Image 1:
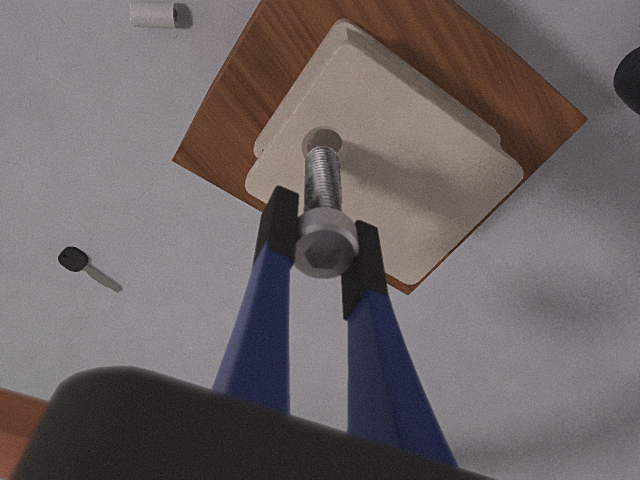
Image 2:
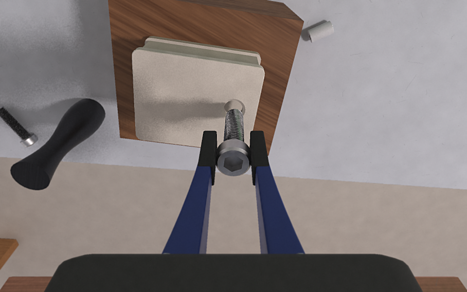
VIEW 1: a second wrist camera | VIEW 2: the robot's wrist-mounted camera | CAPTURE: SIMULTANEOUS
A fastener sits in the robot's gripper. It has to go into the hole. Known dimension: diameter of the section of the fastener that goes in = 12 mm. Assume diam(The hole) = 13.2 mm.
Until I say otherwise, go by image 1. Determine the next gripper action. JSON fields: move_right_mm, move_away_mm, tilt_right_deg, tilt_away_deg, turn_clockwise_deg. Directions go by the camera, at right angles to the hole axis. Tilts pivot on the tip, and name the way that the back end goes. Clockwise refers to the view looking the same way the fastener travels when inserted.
{"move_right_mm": 0.9, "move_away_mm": 0.0, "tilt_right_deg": 0, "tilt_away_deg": -1, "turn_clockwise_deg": 0}
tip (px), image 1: (322, 160)
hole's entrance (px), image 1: (324, 147)
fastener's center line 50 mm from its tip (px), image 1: (323, 246)
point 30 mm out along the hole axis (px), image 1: (325, 187)
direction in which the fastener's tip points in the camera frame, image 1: [0.00, -0.58, 0.81]
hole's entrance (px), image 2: (233, 110)
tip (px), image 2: (234, 116)
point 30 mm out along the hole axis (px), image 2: (233, 131)
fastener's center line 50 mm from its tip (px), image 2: (233, 159)
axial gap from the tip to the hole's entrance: 10.5 mm
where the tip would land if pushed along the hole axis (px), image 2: (234, 109)
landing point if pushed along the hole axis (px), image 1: (322, 147)
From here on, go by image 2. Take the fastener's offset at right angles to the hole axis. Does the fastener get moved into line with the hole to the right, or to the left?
left
